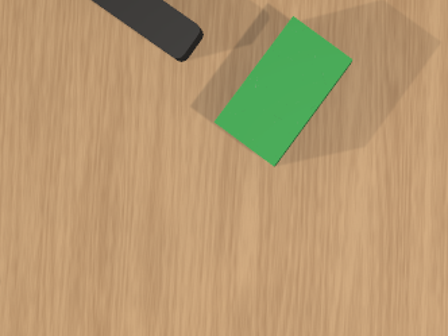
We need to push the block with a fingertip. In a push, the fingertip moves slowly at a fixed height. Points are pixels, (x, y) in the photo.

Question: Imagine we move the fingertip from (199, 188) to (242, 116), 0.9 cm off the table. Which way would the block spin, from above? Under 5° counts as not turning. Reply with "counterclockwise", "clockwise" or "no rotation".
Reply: clockwise
